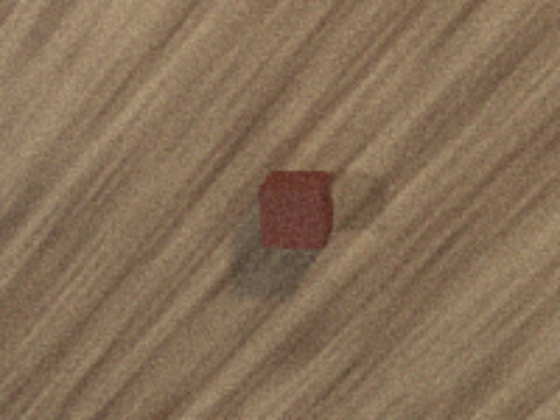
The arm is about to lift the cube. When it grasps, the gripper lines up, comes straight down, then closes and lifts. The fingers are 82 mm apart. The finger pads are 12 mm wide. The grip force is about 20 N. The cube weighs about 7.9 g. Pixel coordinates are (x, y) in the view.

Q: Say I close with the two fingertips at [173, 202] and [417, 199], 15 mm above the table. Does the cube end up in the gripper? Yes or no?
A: Yes
